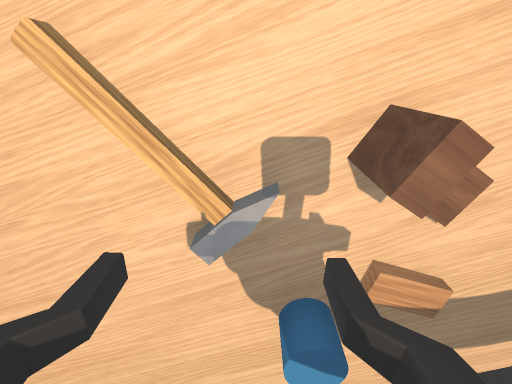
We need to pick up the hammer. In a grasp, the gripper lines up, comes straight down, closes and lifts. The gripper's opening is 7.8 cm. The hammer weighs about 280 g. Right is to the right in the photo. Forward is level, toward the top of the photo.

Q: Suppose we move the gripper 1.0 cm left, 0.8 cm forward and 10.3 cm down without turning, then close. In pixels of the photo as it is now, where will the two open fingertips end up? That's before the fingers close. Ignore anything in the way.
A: (172, 165) and (279, 168)

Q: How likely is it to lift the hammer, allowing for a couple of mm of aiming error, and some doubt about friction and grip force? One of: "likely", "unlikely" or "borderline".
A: unlikely
